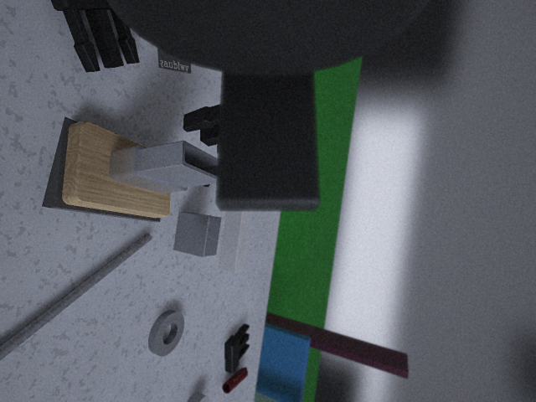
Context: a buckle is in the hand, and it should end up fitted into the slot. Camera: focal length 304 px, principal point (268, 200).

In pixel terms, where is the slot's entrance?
(205, 163)
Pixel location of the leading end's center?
(203, 136)
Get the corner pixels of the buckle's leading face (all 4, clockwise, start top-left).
(183, 113), (220, 142), (220, 155), (183, 129)
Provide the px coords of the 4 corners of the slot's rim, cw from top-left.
(185, 144), (223, 164), (223, 179), (184, 162)
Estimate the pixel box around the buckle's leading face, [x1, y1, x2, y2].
[183, 113, 220, 155]
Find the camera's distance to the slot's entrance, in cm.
17.2 cm
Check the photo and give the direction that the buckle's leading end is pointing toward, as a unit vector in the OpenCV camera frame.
[-0.92, 0.14, 0.37]
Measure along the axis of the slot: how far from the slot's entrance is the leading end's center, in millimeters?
9.1 mm
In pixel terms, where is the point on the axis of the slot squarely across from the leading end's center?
(220, 161)
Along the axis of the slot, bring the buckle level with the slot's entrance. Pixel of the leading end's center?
(188, 139)
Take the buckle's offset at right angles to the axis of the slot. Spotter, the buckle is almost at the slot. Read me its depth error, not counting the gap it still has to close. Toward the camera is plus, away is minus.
+11.2 mm
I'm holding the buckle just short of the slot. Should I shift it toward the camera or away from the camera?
I should shift it away from the camera.
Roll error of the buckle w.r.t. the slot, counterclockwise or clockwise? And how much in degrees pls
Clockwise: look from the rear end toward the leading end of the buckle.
4.9° clockwise
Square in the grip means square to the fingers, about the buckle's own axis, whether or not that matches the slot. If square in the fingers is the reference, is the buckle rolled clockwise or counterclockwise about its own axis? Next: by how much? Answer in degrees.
0.0°
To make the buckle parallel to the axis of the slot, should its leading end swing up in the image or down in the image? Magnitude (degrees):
2.4° up
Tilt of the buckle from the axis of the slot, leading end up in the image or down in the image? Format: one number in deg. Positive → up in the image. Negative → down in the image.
-2.4
